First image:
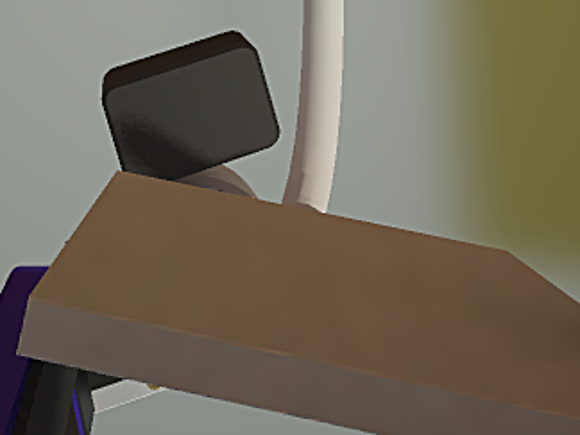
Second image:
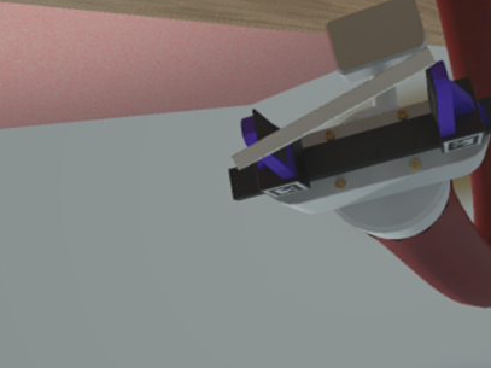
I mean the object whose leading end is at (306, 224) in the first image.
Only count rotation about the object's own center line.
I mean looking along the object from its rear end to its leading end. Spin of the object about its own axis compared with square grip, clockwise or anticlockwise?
Clockwise
